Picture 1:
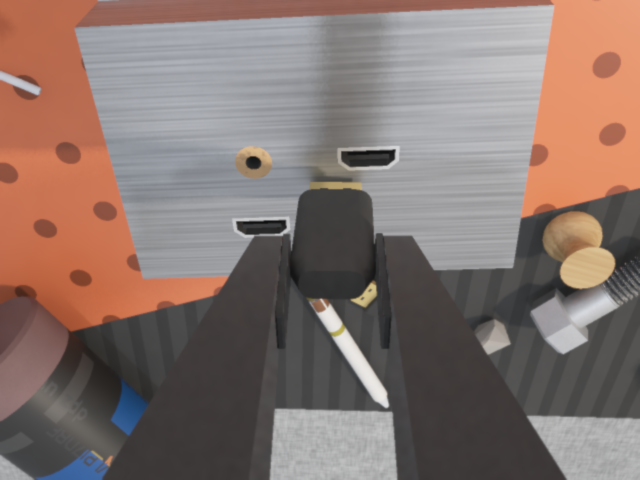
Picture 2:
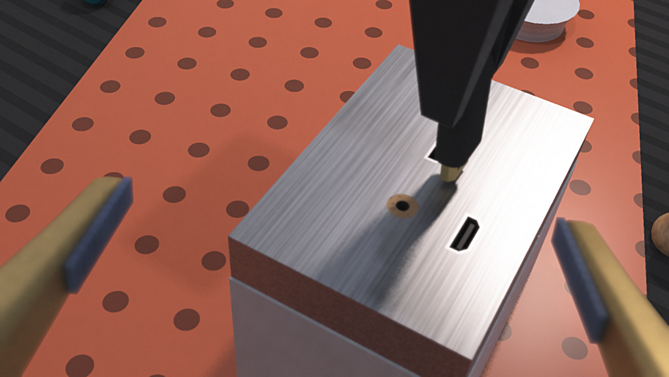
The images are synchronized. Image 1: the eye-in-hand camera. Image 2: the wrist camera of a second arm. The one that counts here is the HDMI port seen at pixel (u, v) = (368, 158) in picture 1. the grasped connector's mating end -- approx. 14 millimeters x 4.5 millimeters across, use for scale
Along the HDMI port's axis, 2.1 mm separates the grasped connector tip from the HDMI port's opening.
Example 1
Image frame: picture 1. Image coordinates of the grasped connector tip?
(335, 189)
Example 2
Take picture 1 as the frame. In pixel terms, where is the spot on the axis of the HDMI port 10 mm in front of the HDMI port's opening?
(370, 177)
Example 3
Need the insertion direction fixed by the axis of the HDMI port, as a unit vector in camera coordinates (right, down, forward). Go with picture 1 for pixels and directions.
[0.01, -0.60, 0.80]
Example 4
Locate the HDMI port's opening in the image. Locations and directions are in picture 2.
(443, 147)
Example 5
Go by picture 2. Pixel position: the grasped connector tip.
(455, 168)
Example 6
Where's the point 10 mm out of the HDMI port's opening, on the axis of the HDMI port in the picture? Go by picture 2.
(448, 125)
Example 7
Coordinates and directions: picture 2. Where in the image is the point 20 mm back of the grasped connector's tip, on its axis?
(461, 122)
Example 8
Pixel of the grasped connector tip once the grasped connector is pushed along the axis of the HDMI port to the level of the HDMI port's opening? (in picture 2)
(454, 173)
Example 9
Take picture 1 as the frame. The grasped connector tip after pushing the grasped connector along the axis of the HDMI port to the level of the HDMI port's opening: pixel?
(335, 185)
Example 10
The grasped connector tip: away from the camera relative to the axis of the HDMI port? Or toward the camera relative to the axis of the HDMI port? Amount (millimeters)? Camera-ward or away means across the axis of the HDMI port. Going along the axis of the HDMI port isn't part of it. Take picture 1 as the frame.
away, 7.9 mm
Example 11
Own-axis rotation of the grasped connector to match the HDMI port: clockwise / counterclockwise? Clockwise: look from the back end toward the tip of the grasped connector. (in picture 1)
counterclockwise
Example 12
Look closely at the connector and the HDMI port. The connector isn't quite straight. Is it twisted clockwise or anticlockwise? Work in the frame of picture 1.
clockwise
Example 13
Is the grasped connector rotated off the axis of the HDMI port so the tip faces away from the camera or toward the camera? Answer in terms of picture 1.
away
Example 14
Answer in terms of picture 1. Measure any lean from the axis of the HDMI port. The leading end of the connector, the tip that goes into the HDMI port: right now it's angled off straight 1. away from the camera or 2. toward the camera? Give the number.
1
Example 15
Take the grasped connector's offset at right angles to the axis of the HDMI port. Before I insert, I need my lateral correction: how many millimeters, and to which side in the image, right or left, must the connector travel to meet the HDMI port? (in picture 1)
9.2 mm, right
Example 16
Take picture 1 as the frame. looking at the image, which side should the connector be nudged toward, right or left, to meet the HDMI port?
right
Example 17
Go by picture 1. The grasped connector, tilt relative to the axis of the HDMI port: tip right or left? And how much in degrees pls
right, 1°
